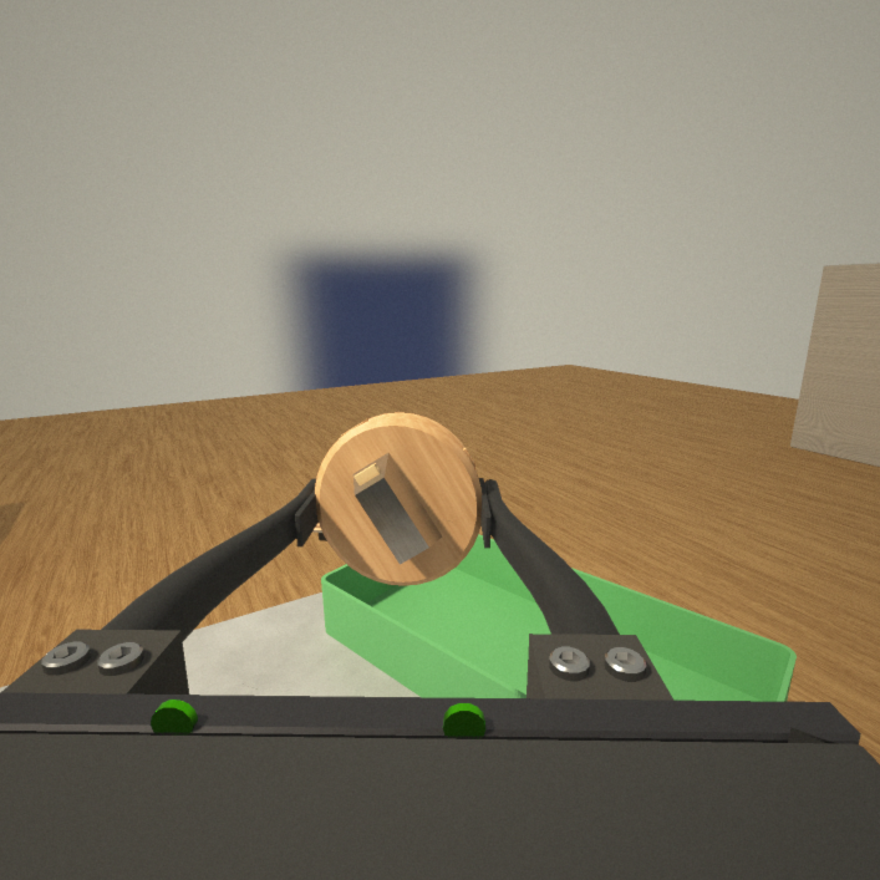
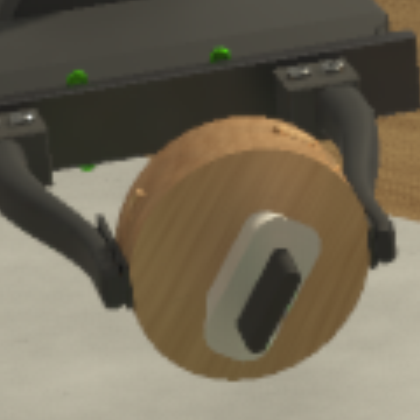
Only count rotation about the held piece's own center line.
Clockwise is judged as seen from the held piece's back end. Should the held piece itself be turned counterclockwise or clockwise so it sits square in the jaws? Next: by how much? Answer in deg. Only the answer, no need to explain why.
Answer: Clockwise, 32 degrees

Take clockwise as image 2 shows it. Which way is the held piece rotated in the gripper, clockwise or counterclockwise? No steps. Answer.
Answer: Clockwise

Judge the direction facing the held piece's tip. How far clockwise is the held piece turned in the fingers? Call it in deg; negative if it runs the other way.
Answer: 32
